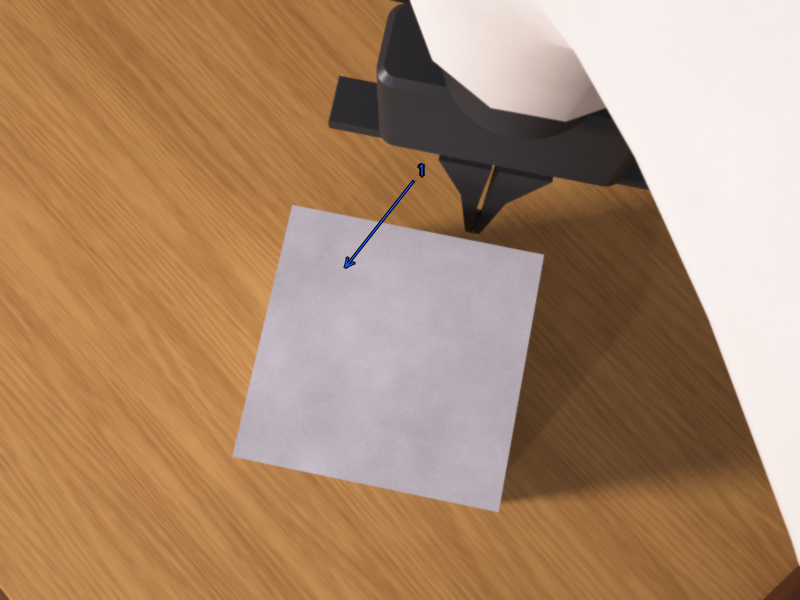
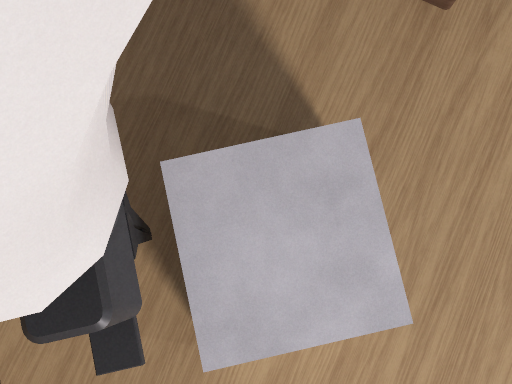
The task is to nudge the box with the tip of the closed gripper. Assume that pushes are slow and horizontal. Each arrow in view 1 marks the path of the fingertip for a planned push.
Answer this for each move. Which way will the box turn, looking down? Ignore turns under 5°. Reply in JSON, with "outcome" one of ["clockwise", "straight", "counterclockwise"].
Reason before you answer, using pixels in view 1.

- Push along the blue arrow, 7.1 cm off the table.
Center of mass: (392, 365)
Path: (413, 181) to (345, 266)
Looking along the push, its line passes 4.0 cm right of the center of mass.
Pushing on the right turns it counterclockwise.
Answer: {"outcome": "counterclockwise"}
